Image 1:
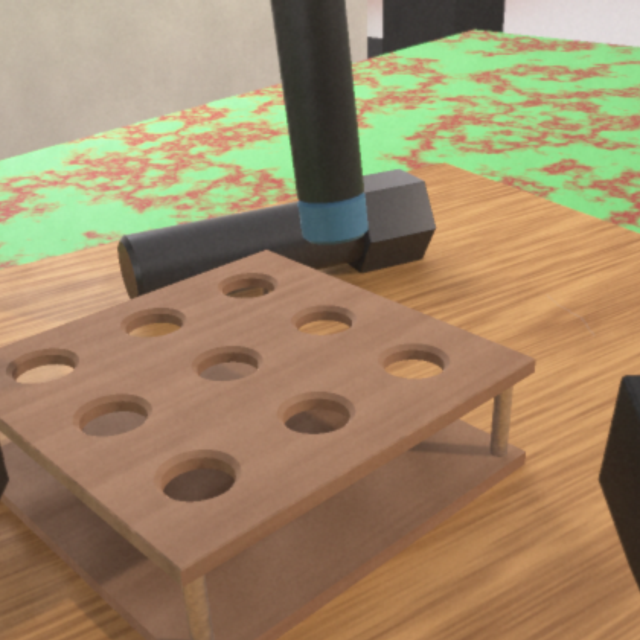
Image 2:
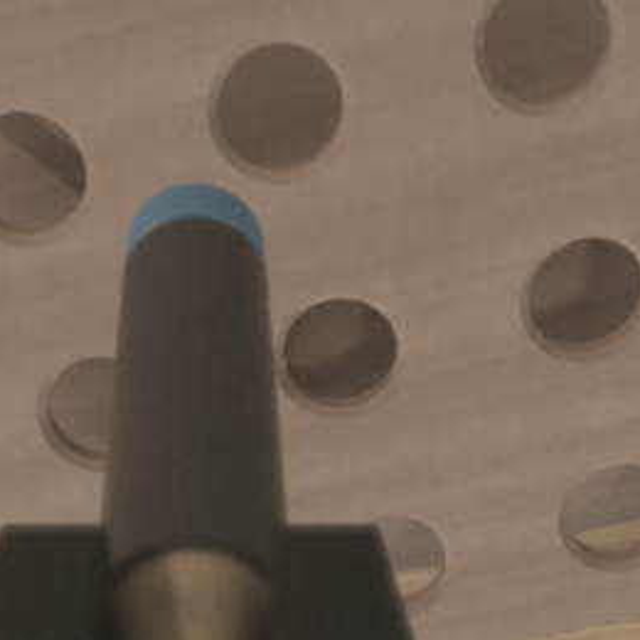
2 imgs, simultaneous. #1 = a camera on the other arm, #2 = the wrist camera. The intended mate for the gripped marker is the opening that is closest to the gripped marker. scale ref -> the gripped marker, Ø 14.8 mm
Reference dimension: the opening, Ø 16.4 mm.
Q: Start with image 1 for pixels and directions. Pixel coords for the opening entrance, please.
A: (316, 412)
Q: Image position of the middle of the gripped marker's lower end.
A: (335, 235)
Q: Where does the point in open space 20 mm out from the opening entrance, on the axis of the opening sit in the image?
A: (312, 338)
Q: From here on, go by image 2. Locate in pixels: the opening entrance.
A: (280, 111)
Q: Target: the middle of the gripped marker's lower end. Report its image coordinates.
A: (195, 245)
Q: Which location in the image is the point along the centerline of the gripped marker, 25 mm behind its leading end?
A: (194, 356)
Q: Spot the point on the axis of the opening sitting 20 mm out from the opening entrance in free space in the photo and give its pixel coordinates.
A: (281, 151)
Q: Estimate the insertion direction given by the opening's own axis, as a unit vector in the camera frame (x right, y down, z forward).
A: [0.00, -0.51, 0.86]
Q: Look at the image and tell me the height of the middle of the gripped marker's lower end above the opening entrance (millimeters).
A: 41
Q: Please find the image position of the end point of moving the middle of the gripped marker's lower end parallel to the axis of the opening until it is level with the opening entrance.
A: (208, 145)
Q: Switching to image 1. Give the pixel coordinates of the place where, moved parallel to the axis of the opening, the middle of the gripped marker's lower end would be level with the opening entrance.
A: (340, 393)
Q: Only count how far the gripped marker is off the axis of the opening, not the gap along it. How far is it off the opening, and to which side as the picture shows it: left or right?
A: 6 mm to the right
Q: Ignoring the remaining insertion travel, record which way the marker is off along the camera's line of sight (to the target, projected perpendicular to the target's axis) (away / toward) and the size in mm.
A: Away, 8 mm
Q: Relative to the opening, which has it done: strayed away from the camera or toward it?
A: away
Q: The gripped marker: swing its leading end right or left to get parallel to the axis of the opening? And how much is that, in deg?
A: 5° left
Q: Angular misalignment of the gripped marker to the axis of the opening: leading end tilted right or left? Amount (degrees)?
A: 5° right
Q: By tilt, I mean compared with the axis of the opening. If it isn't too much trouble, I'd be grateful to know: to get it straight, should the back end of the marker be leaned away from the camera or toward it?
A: Toward
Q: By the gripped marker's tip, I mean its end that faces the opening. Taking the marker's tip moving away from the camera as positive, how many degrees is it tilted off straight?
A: -4°
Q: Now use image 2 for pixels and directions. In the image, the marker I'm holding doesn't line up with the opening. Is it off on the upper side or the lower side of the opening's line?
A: lower
